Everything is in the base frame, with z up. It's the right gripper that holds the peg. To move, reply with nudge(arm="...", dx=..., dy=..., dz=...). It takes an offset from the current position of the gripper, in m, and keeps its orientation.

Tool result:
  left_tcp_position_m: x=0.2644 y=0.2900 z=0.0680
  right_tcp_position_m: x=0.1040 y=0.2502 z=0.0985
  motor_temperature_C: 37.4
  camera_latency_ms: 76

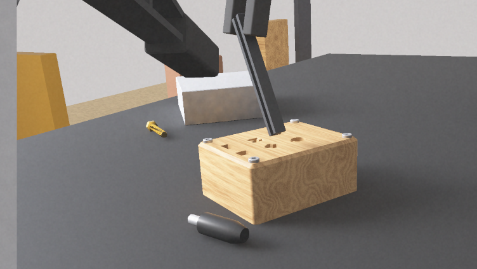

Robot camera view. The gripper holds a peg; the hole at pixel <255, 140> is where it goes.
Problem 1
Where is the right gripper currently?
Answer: x=0.1040 y=0.2502 z=0.0985

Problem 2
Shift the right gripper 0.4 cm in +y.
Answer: nudge(arm="right", dx=0.0000, dy=0.0040, dz=0.0000)
